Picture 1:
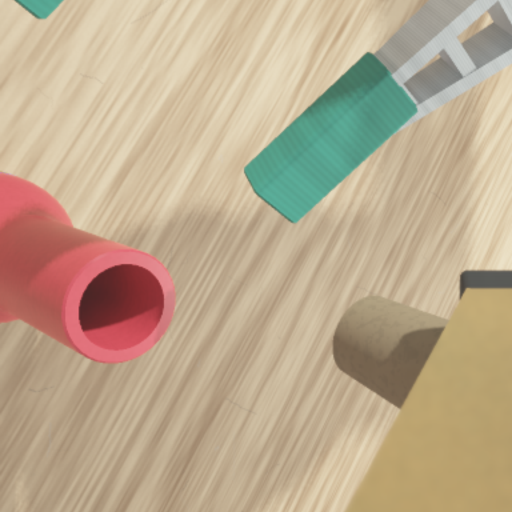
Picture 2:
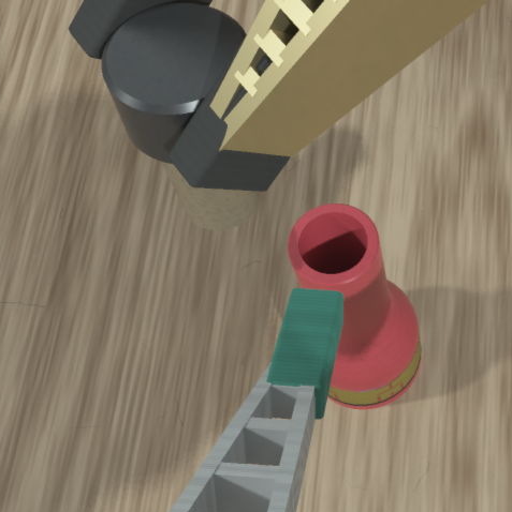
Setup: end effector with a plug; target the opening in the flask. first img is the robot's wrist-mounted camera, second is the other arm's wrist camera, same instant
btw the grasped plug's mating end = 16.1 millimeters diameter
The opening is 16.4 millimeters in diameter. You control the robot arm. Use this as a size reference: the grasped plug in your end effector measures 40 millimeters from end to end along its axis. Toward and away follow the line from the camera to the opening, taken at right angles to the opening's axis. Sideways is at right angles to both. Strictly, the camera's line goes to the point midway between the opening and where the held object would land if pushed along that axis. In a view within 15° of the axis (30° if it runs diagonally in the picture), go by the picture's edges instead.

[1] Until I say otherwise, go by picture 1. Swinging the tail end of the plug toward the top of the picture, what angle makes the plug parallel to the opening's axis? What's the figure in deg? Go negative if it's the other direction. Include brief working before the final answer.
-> Tip at (365, 335)
10 mm back along its center line: (407, 356)
If it were straight, that would be at (411, 352)
The difference has a component of 5.3 px toward the bottom of the picture
At about 6.31 px/mm, that's 5.3 / 6.31 = 0.8 mm
Its tail end leans asin(0.8 / 10) = 5° that way, so its tip points toward the top of the picture
Final answer: +5
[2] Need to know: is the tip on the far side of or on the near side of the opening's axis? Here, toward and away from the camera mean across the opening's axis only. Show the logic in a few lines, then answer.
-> Picture 1: tip at (365, 335), opening at (123, 307)
Picture 2: tip at (221, 198), opening at (333, 242)
Let g be the gap along the axis, d the offset away from picture 1's camera, and s the offset downward in picture 1
s ≈ -11.2 mm
In picture 1 it looks 35.3 mm out along the axis: 0.53 g + 0.84 d + 0.06 s = 35.3
In picture 2 it looks -17.9 mm across the axis (right is positive): -0.97 d + 0.24 s = -17.9
Solving: g = 43.0 mm, d = 15.7 mm
Final answer: Far side
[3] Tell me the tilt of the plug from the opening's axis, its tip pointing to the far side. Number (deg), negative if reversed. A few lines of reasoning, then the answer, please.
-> If it were straight, the plug would be seen about 50° from end-on
It's seen about 47° from end-on
Its tail end leans 50 - 47 = 3° to the near side, so its tip points to the far side
Final answer: +3
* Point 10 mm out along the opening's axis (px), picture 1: (153, 321)
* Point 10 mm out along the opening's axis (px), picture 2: (327, 223)
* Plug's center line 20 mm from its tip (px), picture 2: (200, 132)
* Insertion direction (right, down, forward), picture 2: [0.02, 0.40, 0.92]
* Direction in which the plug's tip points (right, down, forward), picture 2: [-0.03, 0.48, 0.88]
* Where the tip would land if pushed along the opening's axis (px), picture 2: (265, 289)
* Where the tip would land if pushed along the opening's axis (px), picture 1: (213, 280)
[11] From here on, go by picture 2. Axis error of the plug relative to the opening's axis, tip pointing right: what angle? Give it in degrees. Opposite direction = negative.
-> -4
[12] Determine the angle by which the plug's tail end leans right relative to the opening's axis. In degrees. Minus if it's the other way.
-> +4
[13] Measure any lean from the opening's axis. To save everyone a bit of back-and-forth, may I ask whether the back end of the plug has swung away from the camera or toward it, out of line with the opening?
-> Away
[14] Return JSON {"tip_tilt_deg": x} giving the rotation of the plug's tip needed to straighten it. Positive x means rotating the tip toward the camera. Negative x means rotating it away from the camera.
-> {"tip_tilt_deg": -4}
